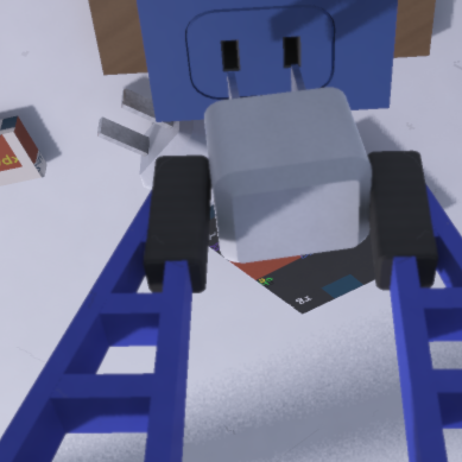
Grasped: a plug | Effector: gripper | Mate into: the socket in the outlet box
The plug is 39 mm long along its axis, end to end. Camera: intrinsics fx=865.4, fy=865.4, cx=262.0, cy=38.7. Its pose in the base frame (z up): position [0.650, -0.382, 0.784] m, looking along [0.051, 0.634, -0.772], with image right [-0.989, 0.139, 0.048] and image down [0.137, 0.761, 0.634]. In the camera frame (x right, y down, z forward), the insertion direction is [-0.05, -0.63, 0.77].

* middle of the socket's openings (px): (261, 54)
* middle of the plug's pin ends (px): (263, 80)
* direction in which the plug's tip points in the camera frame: [-0.14, -0.55, 0.82]
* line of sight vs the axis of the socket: 40°
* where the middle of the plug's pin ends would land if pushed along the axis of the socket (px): (261, 54)
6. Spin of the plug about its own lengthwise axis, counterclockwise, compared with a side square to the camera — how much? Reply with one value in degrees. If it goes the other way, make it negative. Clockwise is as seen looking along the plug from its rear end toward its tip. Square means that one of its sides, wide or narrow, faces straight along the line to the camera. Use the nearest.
-8
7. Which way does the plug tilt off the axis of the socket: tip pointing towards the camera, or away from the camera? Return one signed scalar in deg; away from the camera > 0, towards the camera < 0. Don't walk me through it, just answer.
5
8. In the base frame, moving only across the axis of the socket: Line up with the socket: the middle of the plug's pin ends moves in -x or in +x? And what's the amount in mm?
0.0 mm
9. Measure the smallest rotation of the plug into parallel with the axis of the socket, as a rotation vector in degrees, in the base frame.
[-5, 6, 0]
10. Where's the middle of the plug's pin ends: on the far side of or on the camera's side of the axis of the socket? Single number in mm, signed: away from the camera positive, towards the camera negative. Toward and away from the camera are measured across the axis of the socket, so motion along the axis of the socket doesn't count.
0.0
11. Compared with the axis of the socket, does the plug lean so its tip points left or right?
left
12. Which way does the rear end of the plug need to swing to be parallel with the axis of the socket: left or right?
left
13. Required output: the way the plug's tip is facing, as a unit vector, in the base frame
[0.10, 0.08, -0.99]
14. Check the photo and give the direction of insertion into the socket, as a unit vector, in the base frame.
[0.00, 0.00, -1.00]
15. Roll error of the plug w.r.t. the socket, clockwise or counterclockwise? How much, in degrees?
0°
